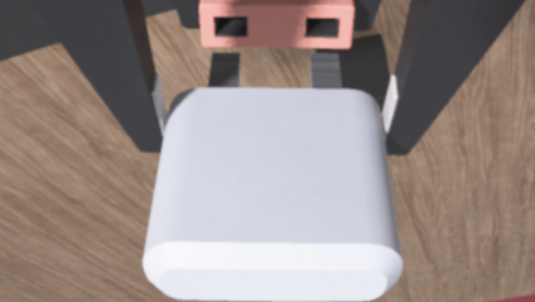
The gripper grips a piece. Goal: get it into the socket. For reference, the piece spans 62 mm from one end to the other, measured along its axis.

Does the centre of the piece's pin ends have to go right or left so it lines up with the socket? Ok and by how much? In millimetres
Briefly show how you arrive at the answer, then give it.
Tip at x=275, y=58, socket at x=276, y=27
Gap along the axis ≈ 12.2 mm
Pushed straight in, it lands at x=275, y=28
Its miss has a component of 1.1 px left
Scale that way ≈ 4.16 px/mm
Offset = 1.1 / 4.16 = 0.3 mm
Answer: 0.3 mm right
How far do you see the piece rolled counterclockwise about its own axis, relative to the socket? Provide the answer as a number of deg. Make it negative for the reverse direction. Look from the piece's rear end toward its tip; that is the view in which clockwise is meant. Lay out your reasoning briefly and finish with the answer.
Across its tip, its midline runs from x=212, y=58 to x=337, y=59
Matched to the socket, that would run from x=212, y=58 to x=337, y=59
So it's rolled about 0°
Answer: 0
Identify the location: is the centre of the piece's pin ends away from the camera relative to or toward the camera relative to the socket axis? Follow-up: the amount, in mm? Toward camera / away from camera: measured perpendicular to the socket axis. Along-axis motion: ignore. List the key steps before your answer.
Tip at x=275, y=58, socket at x=276, y=27
Gap along the axis ≈ 12.2 mm
Pushed straight in, it lands at x=275, y=28
Its miss has a component of 1.3 px away from the camera
Scale that way ≈ 3.45 px/mm
Offset = 1.3 / 3.45 = 0.4 mm
Answer: 0.4 mm away
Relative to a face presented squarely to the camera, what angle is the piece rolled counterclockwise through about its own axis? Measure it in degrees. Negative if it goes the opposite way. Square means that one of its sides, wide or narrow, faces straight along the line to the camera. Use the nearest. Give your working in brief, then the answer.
Across its tip, its midline runs from x=212, y=58 to x=337, y=59
Square to the camera, that would run from x=212, y=58 to x=337, y=59
So it's rolled about 0°
Answer: 0
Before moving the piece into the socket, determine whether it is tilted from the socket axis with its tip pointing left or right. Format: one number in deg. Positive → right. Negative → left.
0
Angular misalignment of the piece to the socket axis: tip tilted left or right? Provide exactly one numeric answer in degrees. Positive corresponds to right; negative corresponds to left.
0
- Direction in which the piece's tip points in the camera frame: [0.00, -0.72, 0.69]
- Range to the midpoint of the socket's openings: 16.5 cm
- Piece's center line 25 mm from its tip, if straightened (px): x=274, y=132
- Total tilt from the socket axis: 0°
